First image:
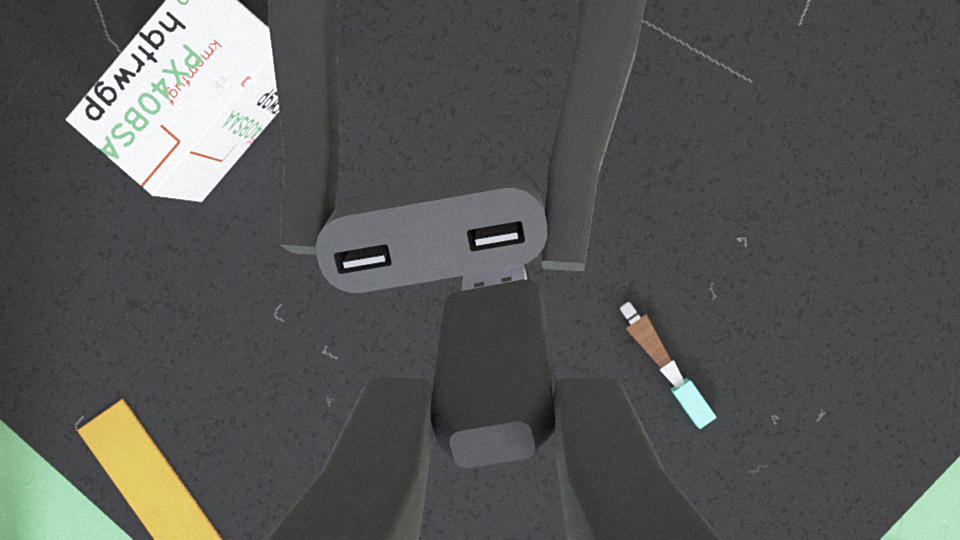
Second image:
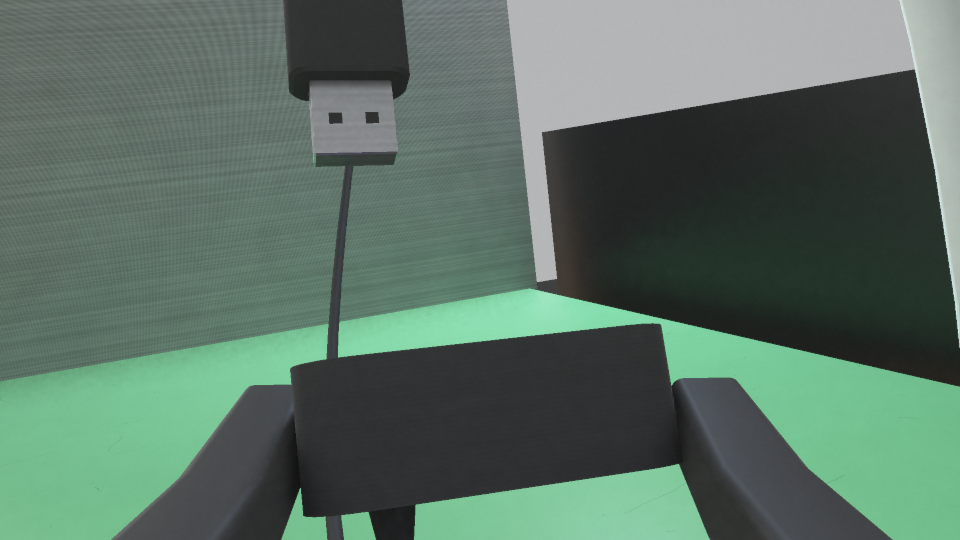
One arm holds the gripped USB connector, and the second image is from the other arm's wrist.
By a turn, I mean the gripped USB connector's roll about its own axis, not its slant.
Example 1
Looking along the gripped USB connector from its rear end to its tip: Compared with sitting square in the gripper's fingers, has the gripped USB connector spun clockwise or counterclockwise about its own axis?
counterclockwise

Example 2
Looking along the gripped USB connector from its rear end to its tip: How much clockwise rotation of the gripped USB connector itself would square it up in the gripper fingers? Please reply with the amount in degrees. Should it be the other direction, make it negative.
12.0
